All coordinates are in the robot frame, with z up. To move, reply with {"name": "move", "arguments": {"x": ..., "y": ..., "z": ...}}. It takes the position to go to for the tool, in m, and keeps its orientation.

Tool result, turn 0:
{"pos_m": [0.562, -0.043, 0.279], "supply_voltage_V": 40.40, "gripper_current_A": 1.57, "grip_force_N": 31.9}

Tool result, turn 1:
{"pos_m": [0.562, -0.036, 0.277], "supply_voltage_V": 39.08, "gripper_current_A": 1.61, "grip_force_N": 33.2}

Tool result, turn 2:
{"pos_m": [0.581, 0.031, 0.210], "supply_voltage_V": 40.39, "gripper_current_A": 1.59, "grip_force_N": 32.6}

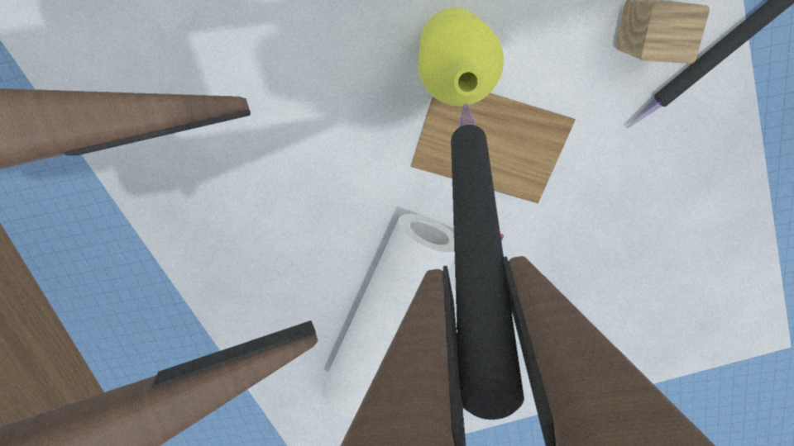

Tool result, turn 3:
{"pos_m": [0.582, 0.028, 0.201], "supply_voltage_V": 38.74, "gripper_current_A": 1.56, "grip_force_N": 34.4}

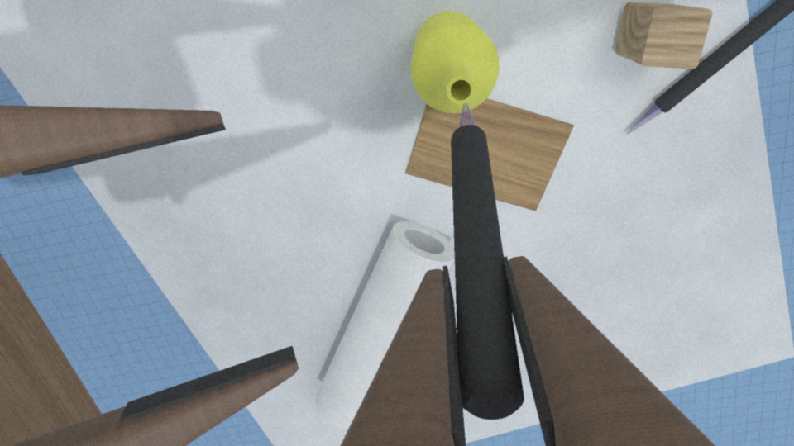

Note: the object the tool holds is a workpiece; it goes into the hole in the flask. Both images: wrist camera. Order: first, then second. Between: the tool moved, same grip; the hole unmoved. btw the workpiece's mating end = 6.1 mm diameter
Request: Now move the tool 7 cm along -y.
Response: {"name": "move", "arguments": {"x": 0.582, "y": -0.042, "z": 0.201}}
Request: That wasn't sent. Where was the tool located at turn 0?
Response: [0.562, -0.043, 0.279]
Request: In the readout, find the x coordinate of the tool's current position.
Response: 0.582
